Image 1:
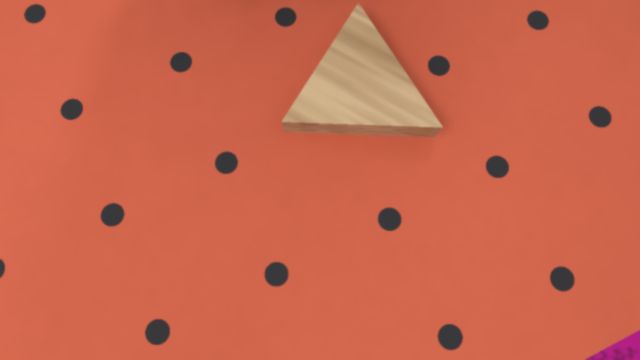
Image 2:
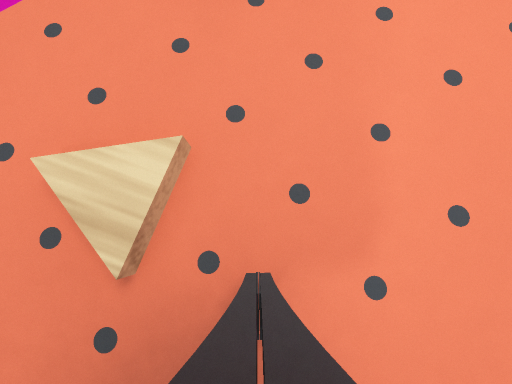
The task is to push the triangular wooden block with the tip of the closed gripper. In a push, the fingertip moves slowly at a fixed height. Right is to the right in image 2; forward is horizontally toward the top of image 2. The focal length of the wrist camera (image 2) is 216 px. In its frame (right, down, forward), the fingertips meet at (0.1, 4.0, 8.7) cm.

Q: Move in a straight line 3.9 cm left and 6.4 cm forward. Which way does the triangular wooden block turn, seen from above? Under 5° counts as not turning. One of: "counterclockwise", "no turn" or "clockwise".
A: counterclockwise

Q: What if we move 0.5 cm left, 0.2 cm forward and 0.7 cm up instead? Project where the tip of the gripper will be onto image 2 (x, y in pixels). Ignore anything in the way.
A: (244, 289)

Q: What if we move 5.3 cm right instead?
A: (390, 292)
